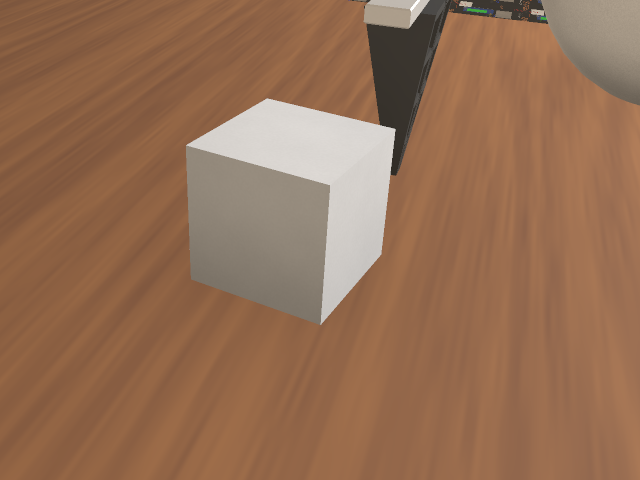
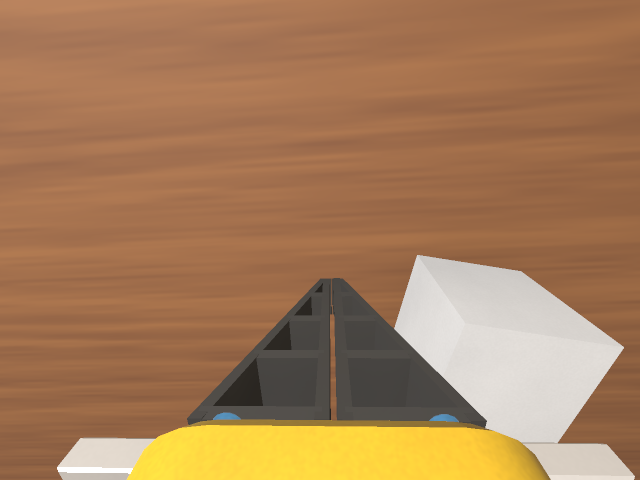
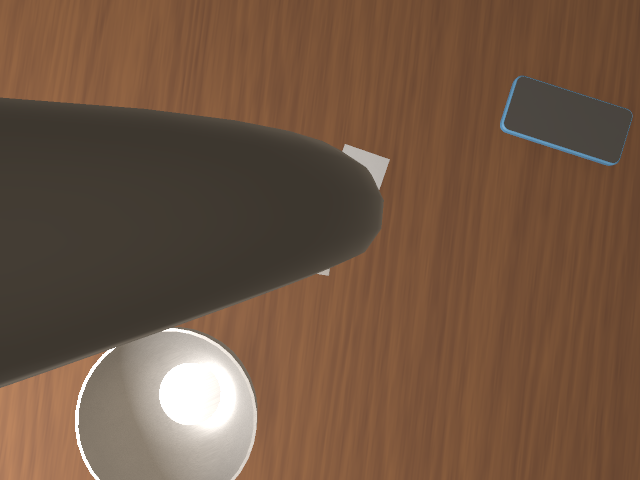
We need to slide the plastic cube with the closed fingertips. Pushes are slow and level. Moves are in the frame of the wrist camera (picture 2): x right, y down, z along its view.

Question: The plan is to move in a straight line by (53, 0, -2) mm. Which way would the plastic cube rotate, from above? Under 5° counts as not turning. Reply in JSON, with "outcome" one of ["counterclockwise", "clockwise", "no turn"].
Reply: {"outcome": "clockwise"}
